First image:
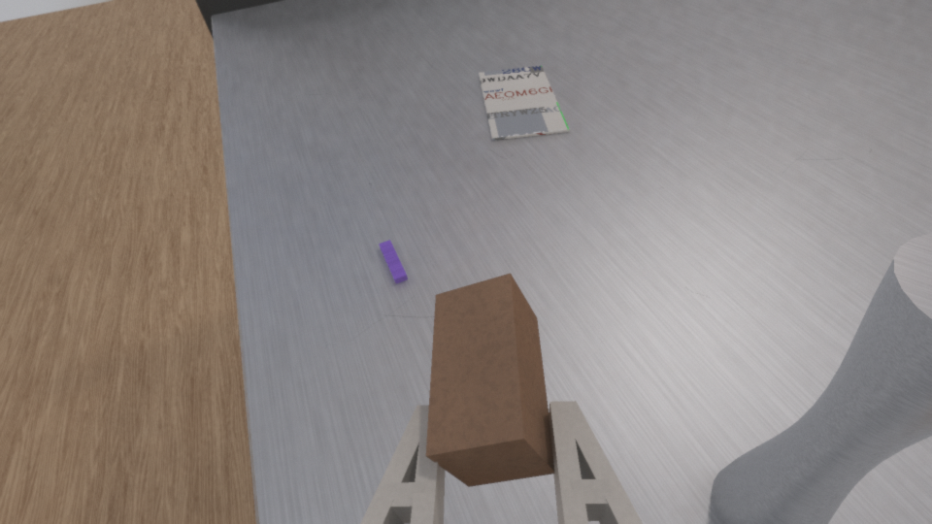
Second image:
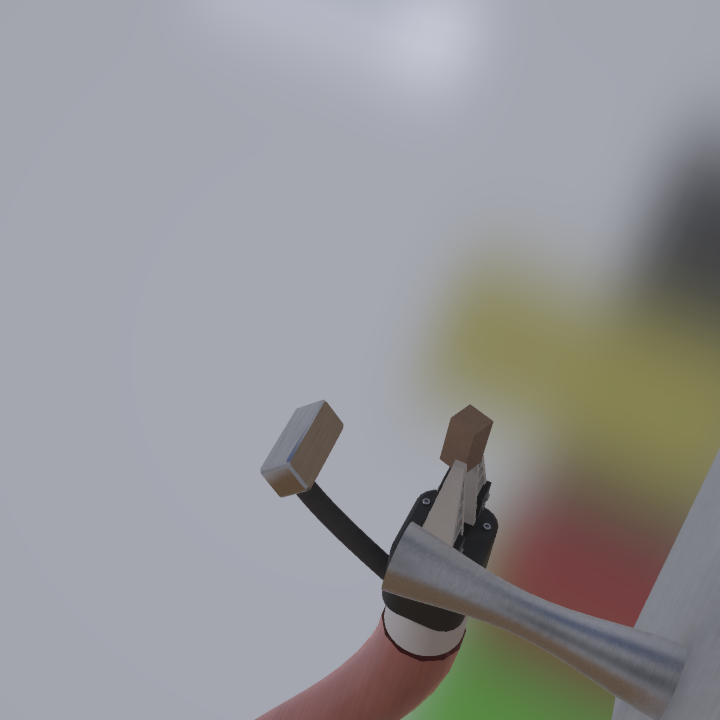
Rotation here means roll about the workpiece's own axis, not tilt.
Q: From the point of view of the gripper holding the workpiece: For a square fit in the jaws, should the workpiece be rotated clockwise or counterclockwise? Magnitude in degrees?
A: 19.6 deg clockwise
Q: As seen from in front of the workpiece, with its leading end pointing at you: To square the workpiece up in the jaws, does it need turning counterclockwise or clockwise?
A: Counterclockwise
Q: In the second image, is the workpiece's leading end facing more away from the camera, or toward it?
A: Toward
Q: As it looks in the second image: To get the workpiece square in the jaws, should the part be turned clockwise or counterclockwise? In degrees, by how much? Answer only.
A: 19.6 deg counterclockwise
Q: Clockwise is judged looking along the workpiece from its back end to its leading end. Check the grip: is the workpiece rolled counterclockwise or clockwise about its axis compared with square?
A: Counterclockwise
